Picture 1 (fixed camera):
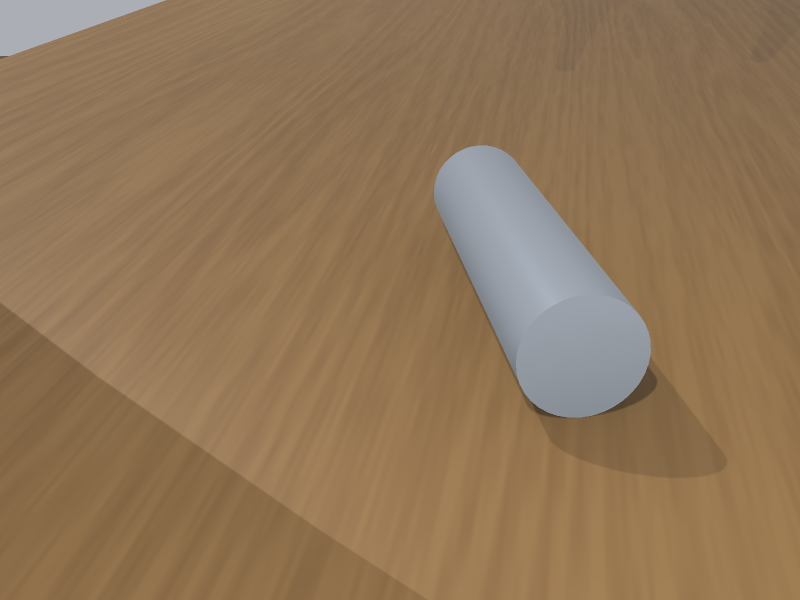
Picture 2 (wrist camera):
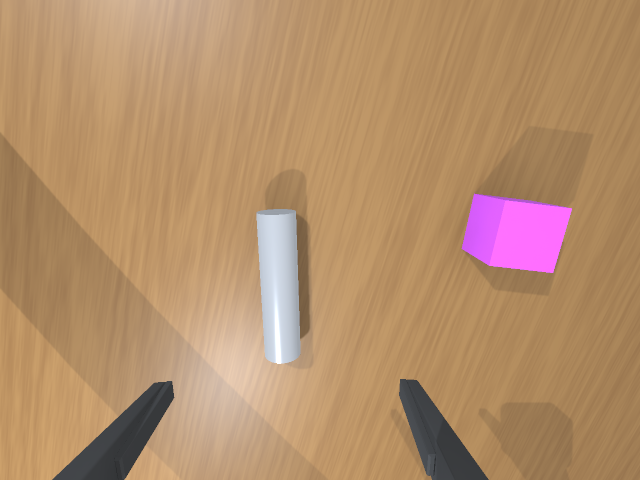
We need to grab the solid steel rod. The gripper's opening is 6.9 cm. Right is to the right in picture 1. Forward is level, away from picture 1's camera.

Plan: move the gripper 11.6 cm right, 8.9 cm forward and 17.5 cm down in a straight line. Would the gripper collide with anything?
No
